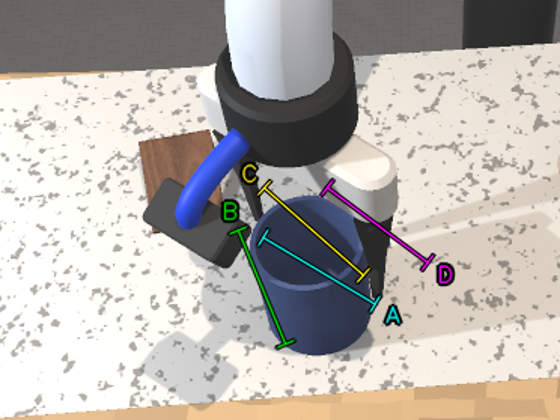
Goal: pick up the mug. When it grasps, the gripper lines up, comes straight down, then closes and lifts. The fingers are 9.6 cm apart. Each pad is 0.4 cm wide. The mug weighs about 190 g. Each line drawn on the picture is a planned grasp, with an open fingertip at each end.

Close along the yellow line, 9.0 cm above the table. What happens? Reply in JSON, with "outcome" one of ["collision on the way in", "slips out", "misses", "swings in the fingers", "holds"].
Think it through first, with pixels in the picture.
Open fingertips: (264, 187) and (363, 275)
Way in: clear.
Between the pads: nothing. They close 0.5 cm short of it.
Answer: {"outcome": "misses"}
